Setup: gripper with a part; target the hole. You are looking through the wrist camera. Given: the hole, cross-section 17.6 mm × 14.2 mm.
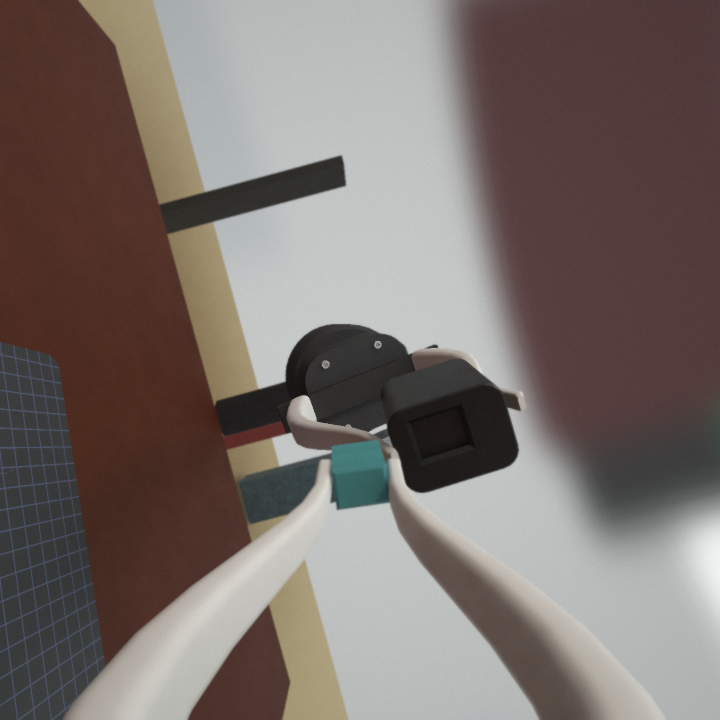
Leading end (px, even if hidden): (357, 459)
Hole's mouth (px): (440, 435)
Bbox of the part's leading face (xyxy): [334, 441, 379, 476]
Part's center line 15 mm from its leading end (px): (359, 476)
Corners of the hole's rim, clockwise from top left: (410, 424), (459, 409), (470, 446), (422, 461)
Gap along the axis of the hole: 24.6 mm
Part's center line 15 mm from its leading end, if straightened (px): (357, 479)
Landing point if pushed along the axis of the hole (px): (356, 433)
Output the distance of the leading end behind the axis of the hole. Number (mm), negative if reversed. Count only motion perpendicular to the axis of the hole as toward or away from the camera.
-8.5
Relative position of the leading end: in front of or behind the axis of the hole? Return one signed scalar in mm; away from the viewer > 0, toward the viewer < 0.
-8.5
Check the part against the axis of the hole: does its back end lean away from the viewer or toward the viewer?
Toward
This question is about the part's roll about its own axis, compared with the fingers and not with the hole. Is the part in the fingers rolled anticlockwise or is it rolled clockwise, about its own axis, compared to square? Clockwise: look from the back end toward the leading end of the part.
Anticlockwise
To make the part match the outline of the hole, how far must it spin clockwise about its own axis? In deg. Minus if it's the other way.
-11
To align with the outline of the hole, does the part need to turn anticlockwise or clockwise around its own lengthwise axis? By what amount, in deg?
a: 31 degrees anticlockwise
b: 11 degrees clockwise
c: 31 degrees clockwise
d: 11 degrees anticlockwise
d
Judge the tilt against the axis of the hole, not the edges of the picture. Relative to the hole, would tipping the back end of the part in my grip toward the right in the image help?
No
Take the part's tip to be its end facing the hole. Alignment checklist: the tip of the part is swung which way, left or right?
left
